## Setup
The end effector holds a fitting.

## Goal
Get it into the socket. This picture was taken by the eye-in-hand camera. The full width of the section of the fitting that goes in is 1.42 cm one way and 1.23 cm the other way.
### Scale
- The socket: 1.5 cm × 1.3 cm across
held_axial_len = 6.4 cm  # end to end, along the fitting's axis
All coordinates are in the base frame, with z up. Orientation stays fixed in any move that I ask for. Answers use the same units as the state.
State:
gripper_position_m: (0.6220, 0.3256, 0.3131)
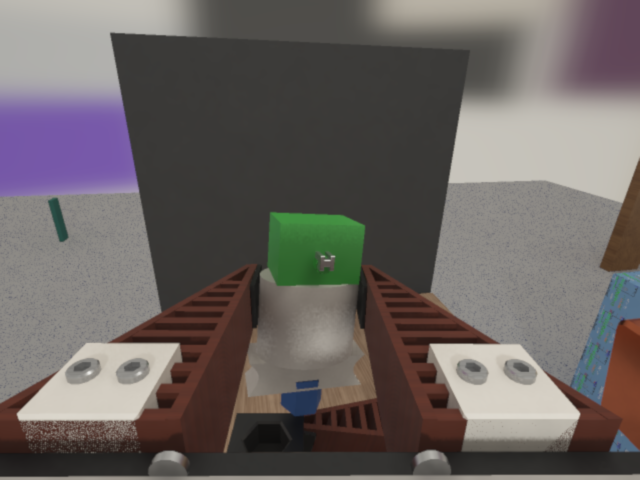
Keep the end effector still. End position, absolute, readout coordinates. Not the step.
(0.6220, 0.3256, 0.3131)
